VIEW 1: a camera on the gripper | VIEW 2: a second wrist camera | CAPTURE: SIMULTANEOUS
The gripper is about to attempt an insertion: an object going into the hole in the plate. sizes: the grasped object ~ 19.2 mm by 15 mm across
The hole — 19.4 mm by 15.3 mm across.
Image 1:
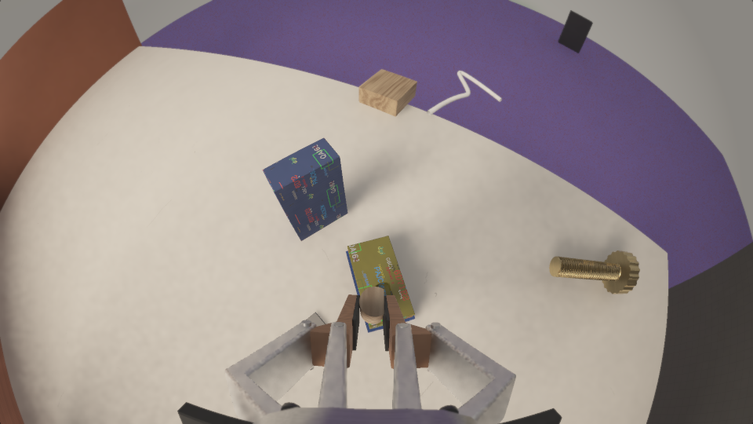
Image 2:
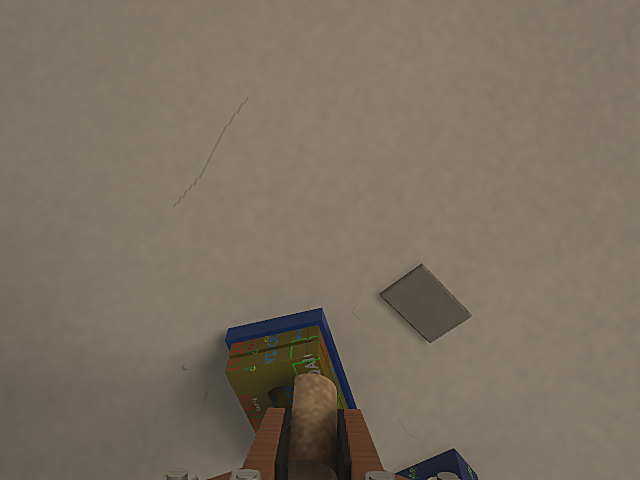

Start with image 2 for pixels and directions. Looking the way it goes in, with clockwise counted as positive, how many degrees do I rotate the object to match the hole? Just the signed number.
-16.8

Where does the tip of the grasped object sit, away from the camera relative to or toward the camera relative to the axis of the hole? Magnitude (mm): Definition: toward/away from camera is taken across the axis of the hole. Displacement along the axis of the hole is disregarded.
15 mm toward

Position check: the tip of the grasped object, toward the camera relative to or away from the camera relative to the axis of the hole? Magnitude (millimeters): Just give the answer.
15 mm toward

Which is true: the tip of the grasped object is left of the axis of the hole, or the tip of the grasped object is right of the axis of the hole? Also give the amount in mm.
8 mm right

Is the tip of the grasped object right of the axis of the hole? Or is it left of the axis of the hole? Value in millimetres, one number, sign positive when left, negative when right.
-8

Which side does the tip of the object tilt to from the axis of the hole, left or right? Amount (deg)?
0.8° right

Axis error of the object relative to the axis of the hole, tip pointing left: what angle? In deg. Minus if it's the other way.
-0.8

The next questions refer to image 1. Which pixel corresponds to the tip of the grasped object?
(373, 311)

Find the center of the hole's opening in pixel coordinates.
(384, 294)

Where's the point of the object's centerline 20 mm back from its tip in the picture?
(374, 306)

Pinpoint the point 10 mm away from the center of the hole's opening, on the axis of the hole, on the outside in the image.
(385, 291)

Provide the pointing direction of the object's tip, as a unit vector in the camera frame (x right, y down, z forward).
[-0.04, 0.52, 0.85]

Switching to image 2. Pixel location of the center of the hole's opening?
(287, 404)

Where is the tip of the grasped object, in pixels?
(310, 392)

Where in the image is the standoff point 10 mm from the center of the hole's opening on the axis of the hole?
(286, 425)

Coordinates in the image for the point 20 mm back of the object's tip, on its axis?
(307, 439)

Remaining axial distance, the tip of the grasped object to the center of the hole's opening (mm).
8 mm

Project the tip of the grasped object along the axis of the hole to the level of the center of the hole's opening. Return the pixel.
(310, 377)

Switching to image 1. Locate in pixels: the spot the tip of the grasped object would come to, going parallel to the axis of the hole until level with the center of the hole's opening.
(373, 312)
